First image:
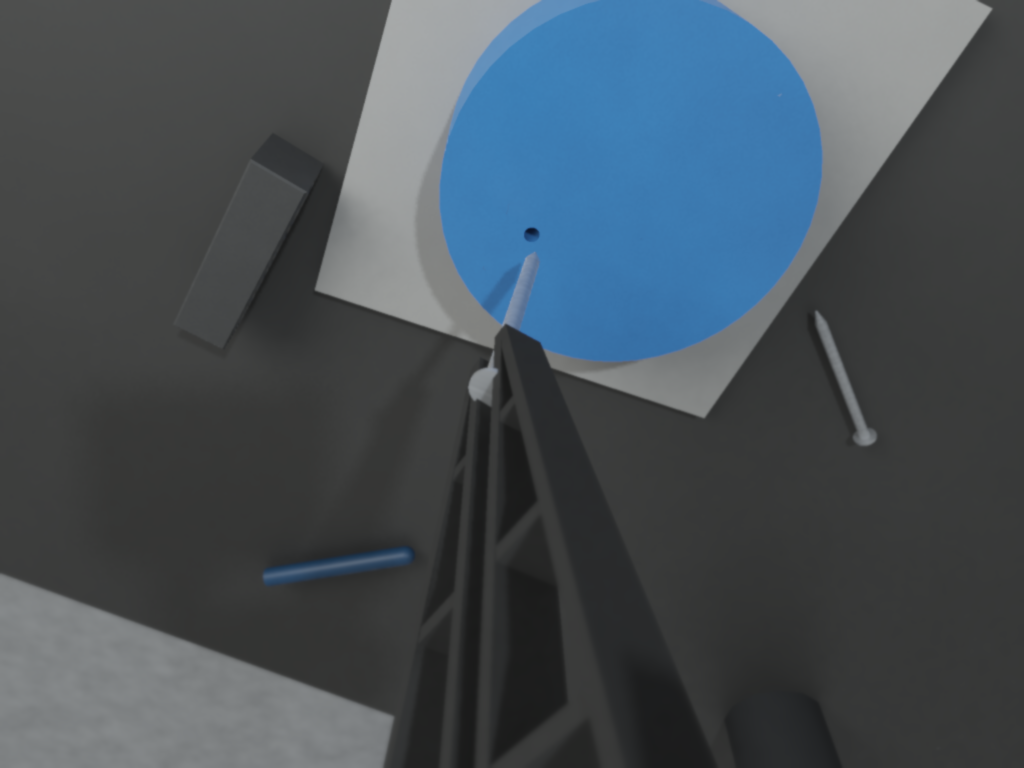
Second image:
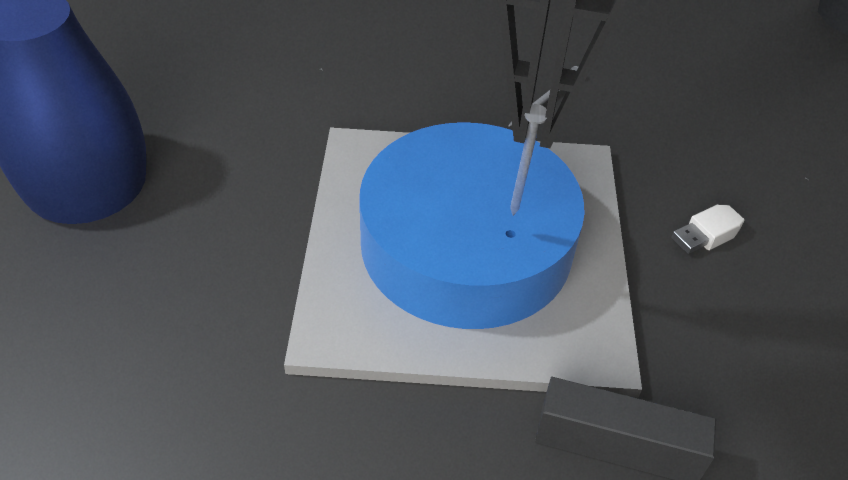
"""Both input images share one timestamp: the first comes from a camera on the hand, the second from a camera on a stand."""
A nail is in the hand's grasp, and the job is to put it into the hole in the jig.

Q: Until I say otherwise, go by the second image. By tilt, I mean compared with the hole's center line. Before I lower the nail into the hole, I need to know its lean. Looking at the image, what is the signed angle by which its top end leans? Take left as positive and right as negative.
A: -2°
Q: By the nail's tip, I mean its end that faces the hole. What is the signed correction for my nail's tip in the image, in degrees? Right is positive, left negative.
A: 2°
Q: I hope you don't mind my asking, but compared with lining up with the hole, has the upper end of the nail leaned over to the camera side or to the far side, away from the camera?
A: Camera side
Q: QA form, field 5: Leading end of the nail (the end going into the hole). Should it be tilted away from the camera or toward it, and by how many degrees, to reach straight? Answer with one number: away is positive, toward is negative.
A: -9°
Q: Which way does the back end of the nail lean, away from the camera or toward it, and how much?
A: Toward the camera, 9 degrees.
